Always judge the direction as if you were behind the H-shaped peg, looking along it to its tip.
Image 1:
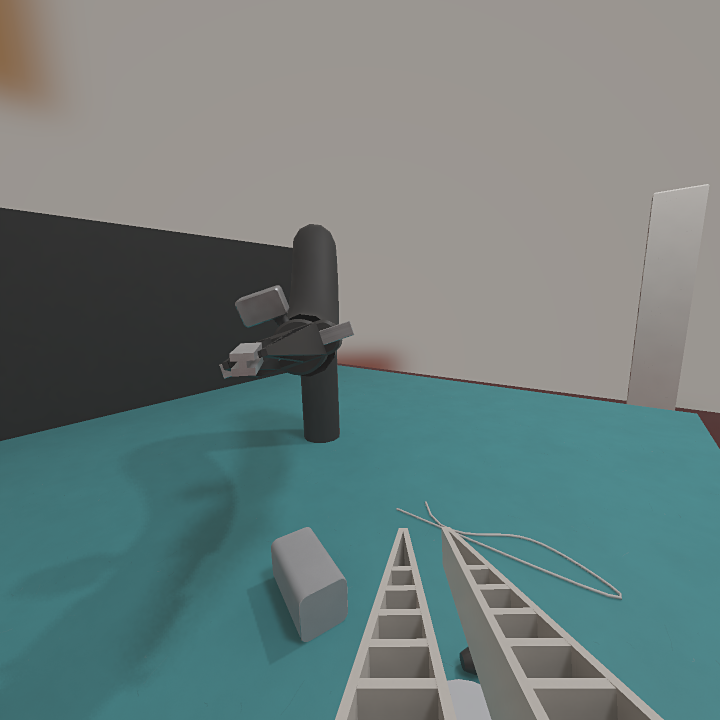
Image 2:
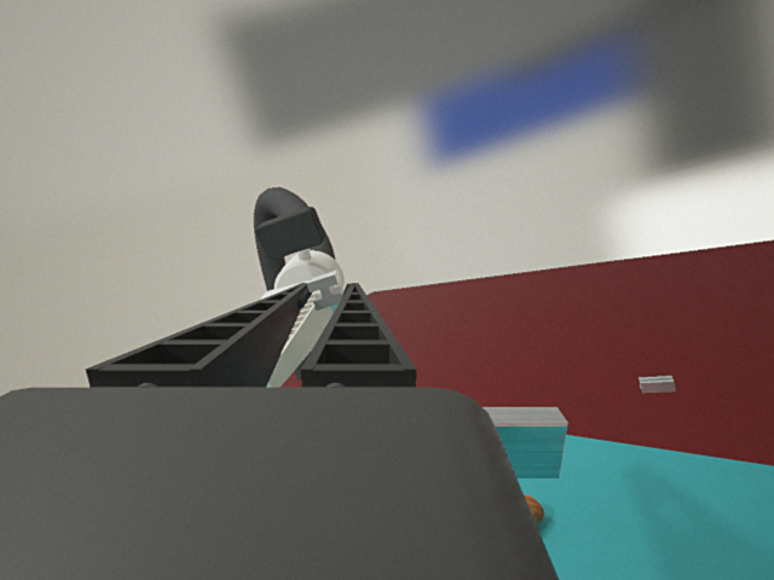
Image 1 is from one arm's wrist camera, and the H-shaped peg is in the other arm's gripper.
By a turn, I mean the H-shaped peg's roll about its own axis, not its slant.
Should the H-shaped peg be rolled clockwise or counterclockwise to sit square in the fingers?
Clockwise
